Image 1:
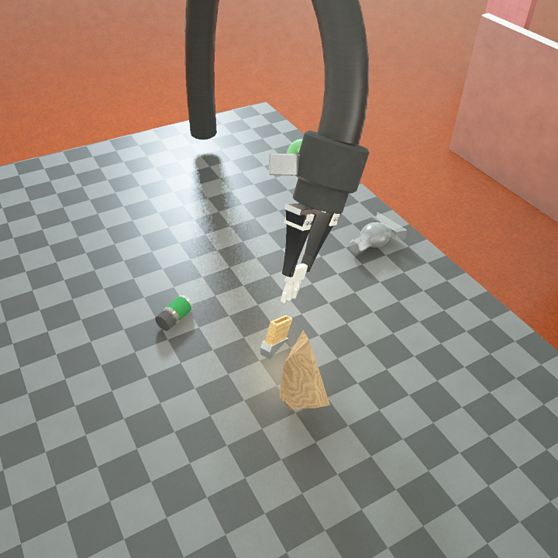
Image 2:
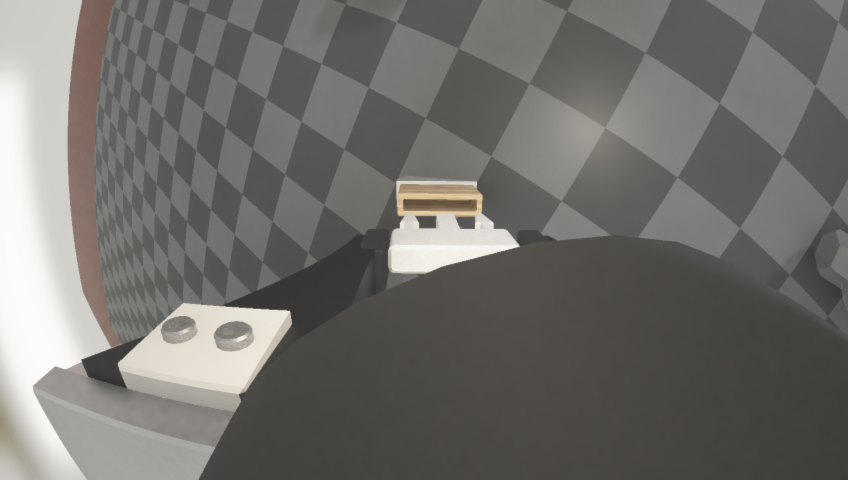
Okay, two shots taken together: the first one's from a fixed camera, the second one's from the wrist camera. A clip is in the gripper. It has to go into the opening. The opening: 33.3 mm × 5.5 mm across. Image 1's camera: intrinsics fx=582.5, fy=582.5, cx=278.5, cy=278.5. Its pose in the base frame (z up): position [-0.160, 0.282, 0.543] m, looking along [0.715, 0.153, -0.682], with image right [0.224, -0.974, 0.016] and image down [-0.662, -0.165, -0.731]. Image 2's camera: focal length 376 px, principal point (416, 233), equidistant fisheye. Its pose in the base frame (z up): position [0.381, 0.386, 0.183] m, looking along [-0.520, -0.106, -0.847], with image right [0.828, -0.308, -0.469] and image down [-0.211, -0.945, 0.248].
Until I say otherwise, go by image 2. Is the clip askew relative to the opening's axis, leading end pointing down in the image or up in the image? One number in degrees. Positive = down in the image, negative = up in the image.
0

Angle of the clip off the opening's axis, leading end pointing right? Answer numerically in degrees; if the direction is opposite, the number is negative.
0

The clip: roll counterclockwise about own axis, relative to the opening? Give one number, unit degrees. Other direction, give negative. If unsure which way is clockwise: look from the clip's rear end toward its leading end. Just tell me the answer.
0
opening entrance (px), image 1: (281, 320)
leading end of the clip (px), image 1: (288, 299)
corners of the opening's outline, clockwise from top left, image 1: (273, 322), (286, 316), (290, 318), (276, 324)
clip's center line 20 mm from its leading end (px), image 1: (292, 284)
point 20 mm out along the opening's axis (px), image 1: (286, 305)
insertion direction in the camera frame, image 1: [-0.28, 0.91, 0.31]
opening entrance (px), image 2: (440, 205)
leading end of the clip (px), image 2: (444, 220)
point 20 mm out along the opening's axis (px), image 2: (443, 216)
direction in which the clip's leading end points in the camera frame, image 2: [0.00, -0.29, 0.96]
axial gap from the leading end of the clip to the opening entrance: 26.9 mm
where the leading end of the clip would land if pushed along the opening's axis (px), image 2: (440, 205)
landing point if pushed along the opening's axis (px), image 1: (281, 320)

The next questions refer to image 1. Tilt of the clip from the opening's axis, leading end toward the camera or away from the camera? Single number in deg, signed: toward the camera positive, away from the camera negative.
0

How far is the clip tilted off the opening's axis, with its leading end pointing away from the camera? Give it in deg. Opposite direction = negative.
0
